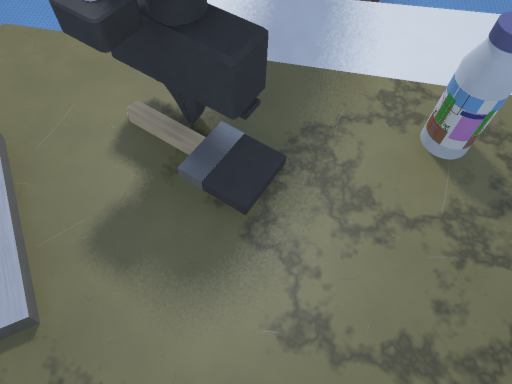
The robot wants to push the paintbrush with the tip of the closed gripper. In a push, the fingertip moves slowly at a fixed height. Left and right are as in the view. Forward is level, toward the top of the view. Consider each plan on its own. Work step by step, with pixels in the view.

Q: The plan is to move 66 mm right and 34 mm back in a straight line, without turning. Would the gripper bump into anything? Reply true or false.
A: Path of the gripper's tip: [194, 117] to [262, 146]
Height above the table: 4 mm to 4 mm
After 22 mm, a finger hits the paintbrush at [215, 127].
Answer: true

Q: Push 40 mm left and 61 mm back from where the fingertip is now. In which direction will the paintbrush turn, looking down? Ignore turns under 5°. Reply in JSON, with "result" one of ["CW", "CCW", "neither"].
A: Center of mass: [210, 153]
Path: [194, 117] to [143, 168]
Looking along the push, its line passes 40 mm right of the center of mass.
Pushing on the right turns it counterclockwise.
Answer: {"result": "CCW"}

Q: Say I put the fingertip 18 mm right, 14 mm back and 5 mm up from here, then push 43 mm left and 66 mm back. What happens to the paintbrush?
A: Center of mass: [210, 153]
Path: [211, 125] to [156, 182]
Looking along the push, its line passes 18 mm right of the center of mass.
Pushing on the right turns it counterclockwise.
Answer: It slides, and turns counterclockwise by about 45° (seen from above).

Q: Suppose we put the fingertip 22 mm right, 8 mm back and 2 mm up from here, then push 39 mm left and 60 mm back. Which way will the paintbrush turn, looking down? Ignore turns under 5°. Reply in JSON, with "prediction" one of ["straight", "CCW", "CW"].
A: Center of mass: [210, 153]
Path: [216, 122] to [167, 173]
Looking along the push, its line passes 18 mm right of the center of mass.
Pushing on the right turns it counterclockwise.
Answer: {"prediction": "CCW"}

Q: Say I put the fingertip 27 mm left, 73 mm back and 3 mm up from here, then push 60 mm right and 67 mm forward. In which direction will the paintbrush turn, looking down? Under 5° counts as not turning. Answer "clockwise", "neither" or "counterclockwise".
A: Center of mass: [210, 153]
Path: [155, 178] to [228, 121]
Looking along the push, its line passes 15 mm left of the center of mass.
Pushing on the left turns it clockwise.
Answer: clockwise
